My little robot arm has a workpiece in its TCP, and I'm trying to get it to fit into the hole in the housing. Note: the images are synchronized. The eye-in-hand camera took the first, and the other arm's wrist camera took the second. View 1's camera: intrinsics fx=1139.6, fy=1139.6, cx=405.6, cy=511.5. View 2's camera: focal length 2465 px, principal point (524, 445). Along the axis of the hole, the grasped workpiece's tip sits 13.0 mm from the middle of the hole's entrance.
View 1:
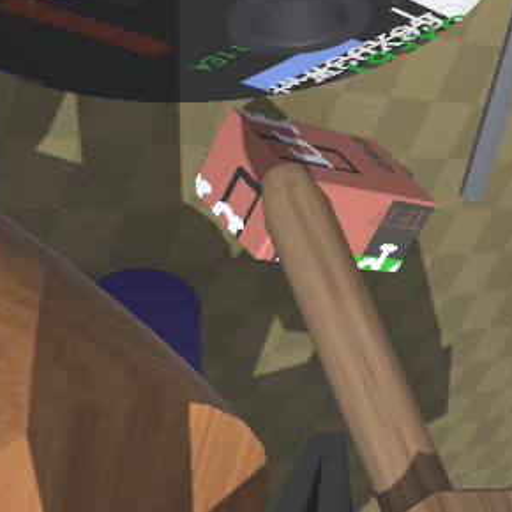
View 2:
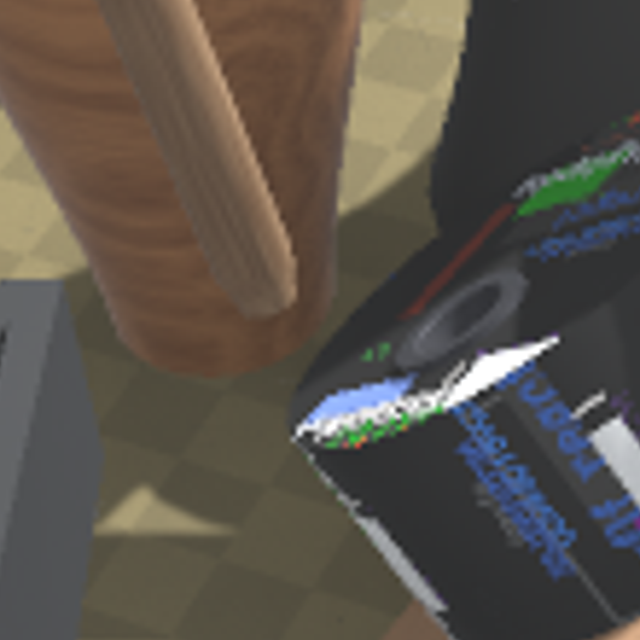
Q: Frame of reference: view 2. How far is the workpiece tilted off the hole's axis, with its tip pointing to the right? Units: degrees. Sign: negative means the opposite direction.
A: -14

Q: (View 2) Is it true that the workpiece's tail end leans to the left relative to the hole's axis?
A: no

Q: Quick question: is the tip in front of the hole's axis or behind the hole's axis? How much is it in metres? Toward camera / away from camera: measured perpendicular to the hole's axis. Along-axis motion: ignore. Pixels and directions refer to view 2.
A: behind, 0.006 m

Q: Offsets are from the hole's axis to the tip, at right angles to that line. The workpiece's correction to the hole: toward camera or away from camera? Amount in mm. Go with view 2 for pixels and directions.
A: Toward camera, 6 mm.
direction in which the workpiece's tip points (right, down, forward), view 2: [0.28, 0.78, 0.56]
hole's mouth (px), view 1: (299, 24)
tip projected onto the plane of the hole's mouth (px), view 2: (337, 389)
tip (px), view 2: (269, 301)
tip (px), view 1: (283, 178)

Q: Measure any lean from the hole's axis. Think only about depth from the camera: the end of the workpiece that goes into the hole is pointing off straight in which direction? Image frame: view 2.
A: Away from the camera

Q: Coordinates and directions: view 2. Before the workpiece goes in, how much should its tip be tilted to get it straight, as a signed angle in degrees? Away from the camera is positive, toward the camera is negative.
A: -16°
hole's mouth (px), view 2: (457, 317)
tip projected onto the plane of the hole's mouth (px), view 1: (270, 82)
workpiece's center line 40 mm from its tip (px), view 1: (392, 440)
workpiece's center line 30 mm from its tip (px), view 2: (173, 70)
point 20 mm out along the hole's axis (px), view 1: (321, 190)
